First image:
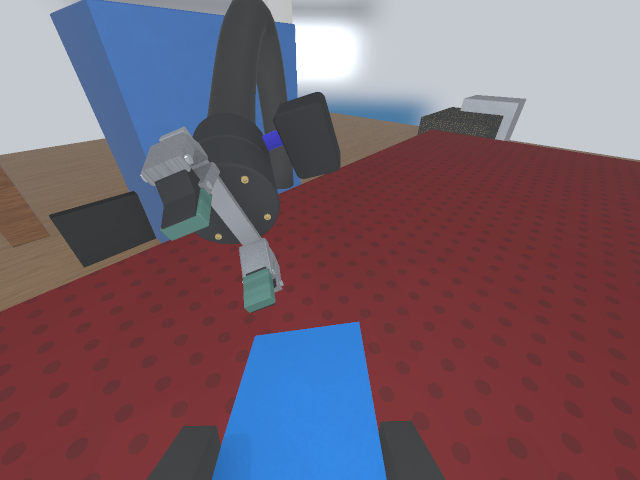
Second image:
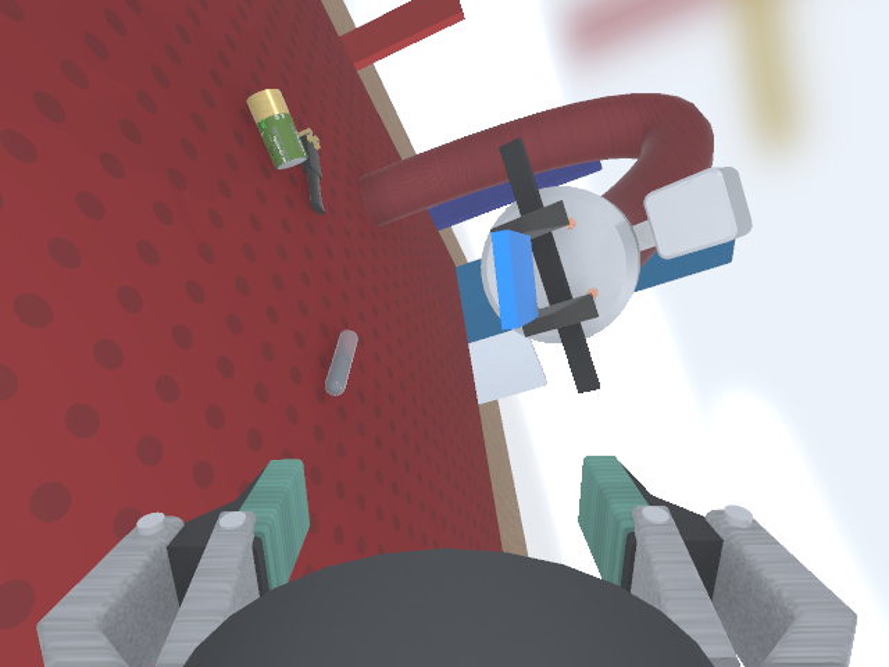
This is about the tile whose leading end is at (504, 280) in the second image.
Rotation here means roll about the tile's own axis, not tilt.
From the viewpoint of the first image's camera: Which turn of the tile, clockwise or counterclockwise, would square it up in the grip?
clockwise

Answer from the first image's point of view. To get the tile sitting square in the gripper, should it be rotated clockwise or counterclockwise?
clockwise

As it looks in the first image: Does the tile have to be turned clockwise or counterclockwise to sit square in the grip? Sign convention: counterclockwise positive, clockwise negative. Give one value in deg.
-12

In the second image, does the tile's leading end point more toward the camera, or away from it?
toward
